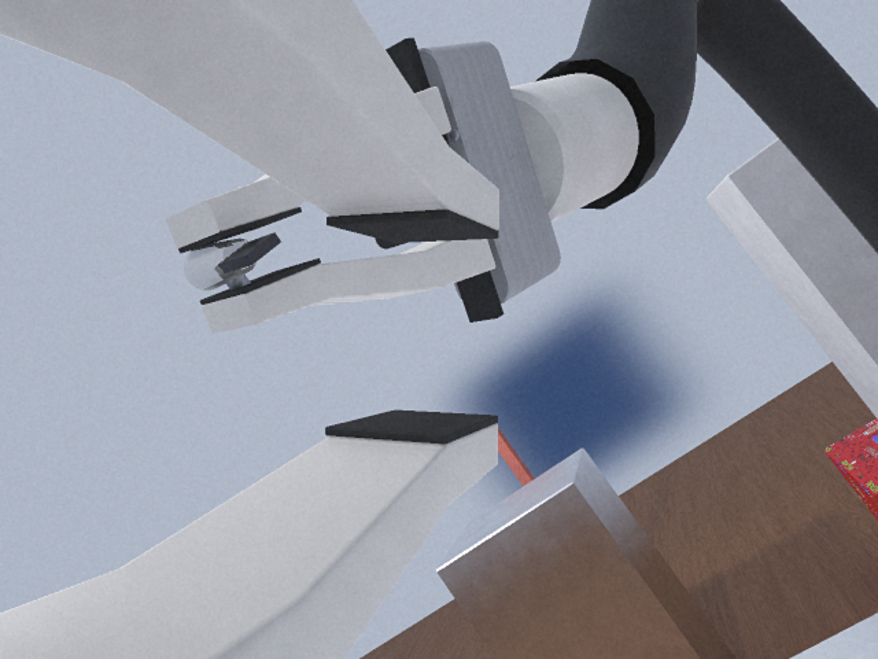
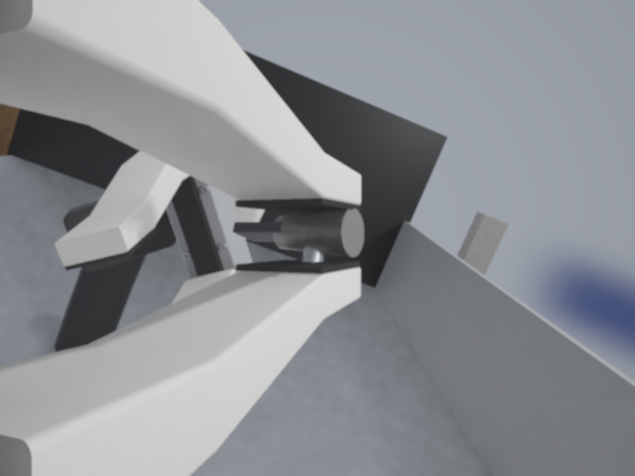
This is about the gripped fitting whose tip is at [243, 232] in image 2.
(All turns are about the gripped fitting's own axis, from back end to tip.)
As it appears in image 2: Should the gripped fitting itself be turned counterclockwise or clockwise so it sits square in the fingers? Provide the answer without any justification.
counterclockwise
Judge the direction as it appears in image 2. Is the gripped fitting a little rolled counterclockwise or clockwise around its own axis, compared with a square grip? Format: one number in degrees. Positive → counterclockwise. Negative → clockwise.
-16.4
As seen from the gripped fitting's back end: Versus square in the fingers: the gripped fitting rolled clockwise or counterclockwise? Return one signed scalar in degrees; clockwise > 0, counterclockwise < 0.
+16.4
